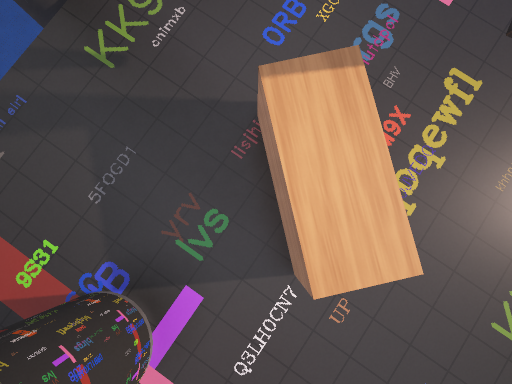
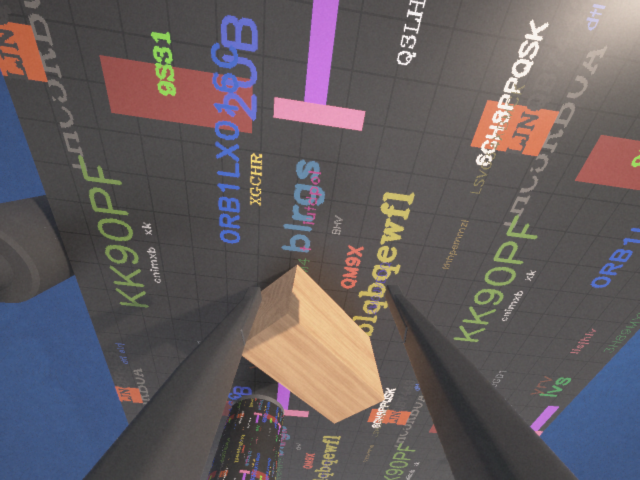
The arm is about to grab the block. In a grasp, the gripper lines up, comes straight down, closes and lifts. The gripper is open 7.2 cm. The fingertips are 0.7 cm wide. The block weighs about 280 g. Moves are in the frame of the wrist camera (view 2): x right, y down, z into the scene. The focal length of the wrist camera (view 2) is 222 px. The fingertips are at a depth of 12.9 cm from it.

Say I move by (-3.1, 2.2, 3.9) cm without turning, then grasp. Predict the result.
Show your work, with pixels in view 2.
Open fingertips: (234, 310) and (329, 309)
Their height above the table: 5.6 cm
Way in: clear.
The fingers overlap it by 1.2 cm from their tips.
They meet a corner or a slope.
That's too steep for friction to hold.
Answer: It slips out as the fingers close.
